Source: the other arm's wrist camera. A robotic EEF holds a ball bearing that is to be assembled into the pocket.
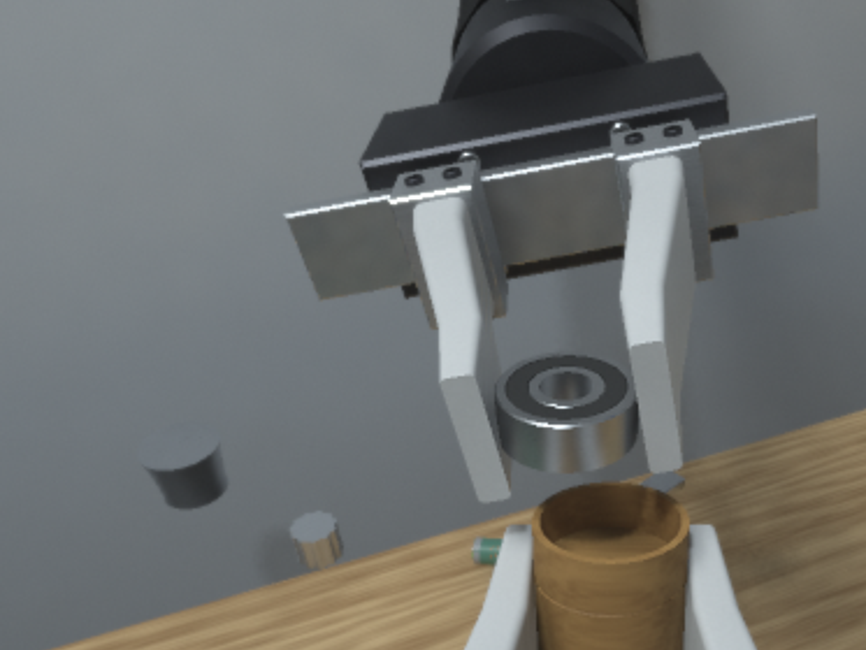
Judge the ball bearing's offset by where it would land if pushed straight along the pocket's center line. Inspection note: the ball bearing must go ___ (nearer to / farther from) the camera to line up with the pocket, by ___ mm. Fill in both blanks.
Nearer to, 3.9 mm

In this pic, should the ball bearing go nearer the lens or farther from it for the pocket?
Nearer

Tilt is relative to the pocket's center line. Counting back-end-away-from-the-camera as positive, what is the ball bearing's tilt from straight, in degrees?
-9.2 degrees

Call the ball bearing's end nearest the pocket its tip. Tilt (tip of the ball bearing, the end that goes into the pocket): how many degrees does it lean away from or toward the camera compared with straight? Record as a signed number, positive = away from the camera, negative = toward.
9.2°

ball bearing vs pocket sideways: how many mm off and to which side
6.5 mm, left

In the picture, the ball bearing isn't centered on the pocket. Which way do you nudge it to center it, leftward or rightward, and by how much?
Rightward, 6.5 mm

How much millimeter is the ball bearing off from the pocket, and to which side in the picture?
6.5 mm to the left
